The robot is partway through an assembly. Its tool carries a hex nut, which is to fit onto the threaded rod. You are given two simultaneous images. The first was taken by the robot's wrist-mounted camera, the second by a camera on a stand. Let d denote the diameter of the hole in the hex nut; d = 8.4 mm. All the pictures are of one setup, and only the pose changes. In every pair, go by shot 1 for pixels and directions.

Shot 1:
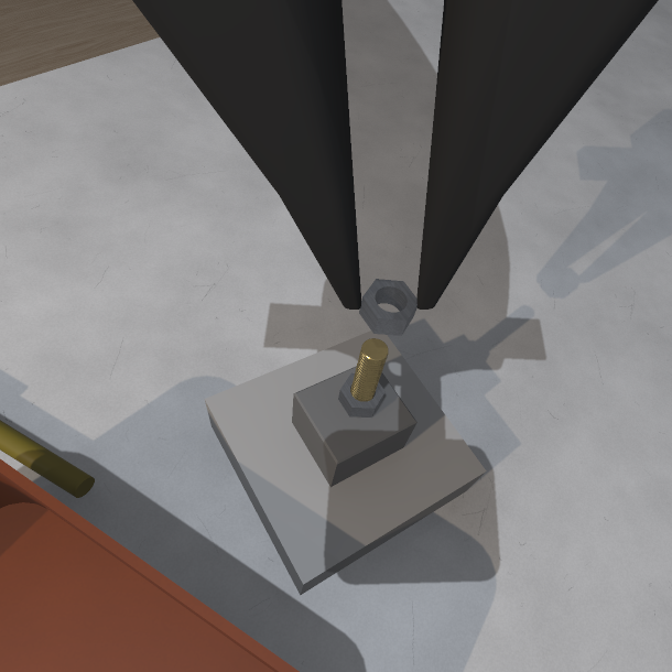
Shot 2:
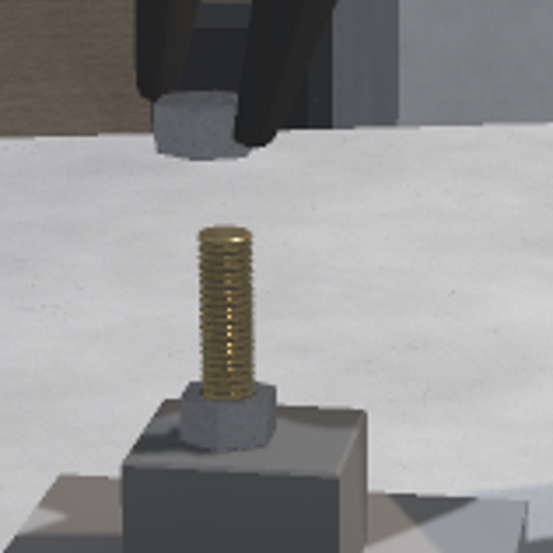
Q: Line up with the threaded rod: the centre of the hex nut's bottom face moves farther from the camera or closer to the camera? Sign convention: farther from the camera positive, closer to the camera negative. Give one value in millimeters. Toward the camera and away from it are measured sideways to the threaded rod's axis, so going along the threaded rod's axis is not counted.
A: -2.6
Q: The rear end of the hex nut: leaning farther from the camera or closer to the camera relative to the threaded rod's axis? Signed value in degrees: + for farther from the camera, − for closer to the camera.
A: -1
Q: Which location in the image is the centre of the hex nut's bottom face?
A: [386, 315]
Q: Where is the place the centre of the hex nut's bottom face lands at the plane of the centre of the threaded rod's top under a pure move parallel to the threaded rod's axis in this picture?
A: [378, 342]

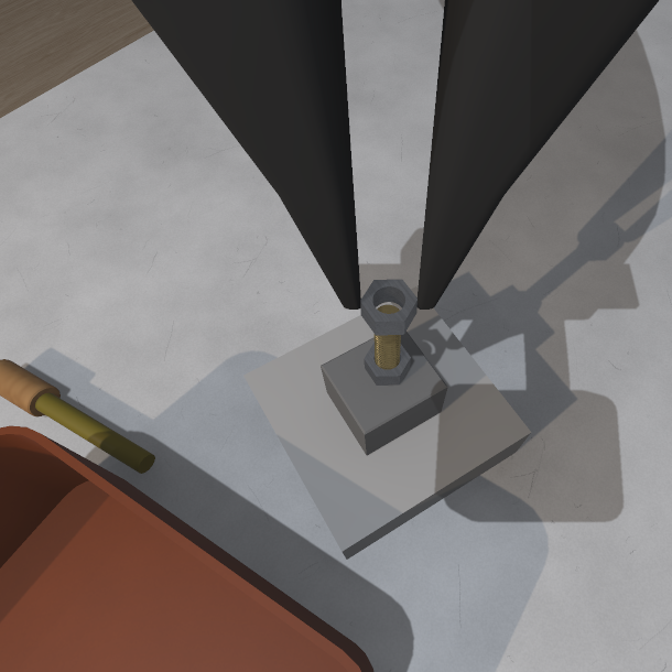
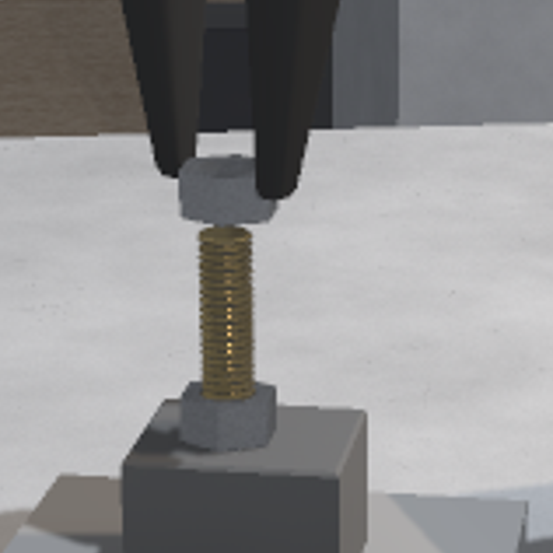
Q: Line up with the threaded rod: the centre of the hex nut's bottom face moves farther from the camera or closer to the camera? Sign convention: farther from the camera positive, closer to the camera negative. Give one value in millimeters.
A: +1.3
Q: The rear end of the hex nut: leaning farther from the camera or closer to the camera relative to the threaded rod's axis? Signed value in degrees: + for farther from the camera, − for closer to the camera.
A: 0
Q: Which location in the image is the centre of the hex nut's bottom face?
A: [388, 315]
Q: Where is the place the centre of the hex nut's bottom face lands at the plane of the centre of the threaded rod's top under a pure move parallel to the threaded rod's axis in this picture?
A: [388, 319]

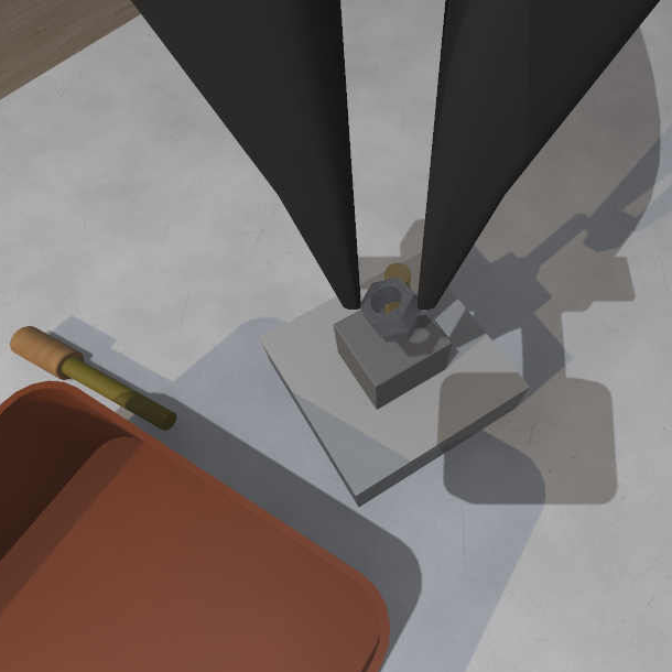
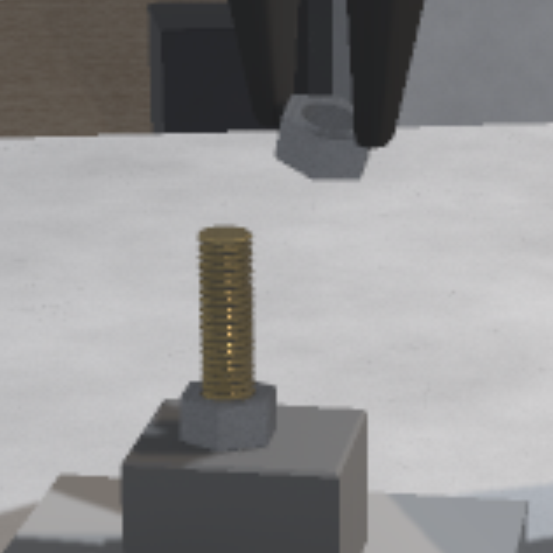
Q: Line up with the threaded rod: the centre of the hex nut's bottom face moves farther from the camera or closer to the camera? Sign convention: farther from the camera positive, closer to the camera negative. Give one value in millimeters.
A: +18.9
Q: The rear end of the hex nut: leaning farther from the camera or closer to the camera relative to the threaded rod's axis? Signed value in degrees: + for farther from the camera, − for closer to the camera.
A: +2
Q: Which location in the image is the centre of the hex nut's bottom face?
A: [393, 314]
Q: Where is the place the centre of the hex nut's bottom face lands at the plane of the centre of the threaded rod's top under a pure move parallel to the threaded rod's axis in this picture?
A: [393, 328]

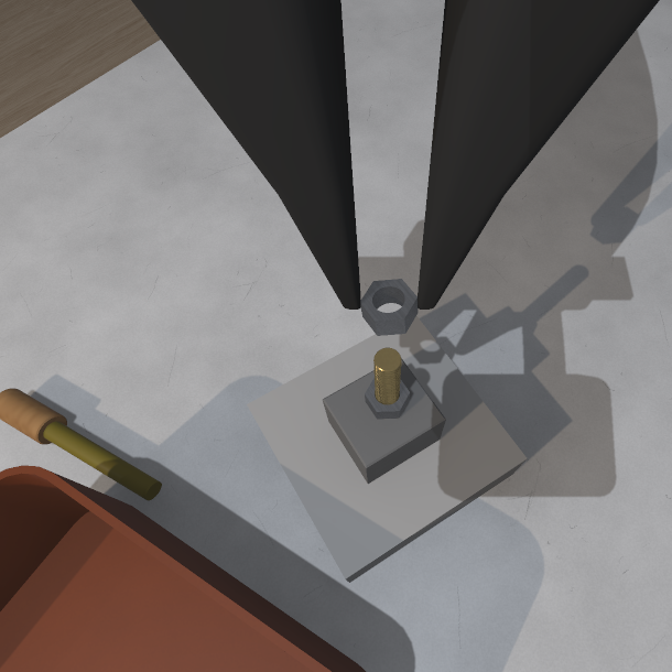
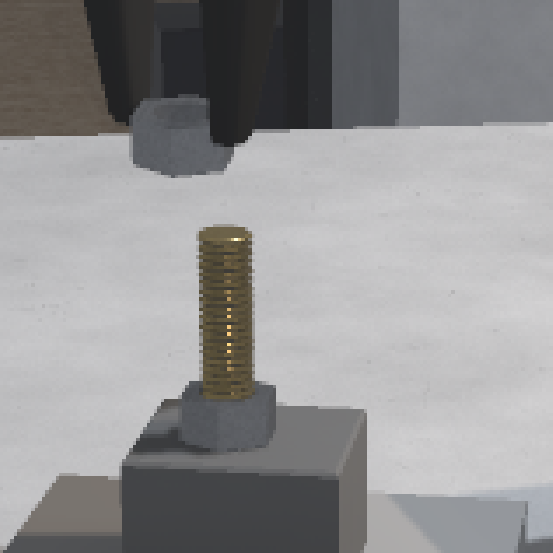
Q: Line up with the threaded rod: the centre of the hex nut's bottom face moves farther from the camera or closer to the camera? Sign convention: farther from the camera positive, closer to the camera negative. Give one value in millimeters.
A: -7.1
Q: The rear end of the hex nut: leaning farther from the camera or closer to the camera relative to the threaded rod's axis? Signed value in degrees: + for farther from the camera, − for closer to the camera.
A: +4
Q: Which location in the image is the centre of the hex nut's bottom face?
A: [390, 315]
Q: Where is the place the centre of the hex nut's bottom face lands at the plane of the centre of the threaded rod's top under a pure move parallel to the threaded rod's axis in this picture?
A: [390, 337]

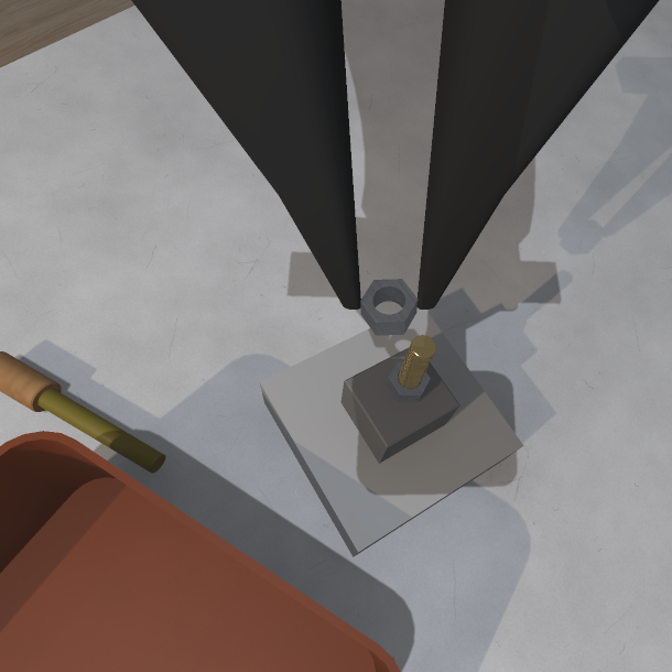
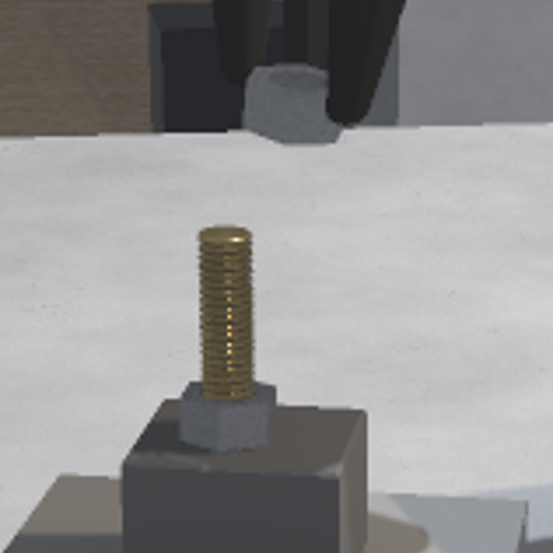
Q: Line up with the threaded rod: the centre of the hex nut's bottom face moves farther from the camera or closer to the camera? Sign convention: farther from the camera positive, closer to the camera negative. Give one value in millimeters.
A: +4.3
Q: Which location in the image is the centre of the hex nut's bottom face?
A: [388, 314]
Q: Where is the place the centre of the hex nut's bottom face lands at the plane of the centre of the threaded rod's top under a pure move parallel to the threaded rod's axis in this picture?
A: [380, 343]
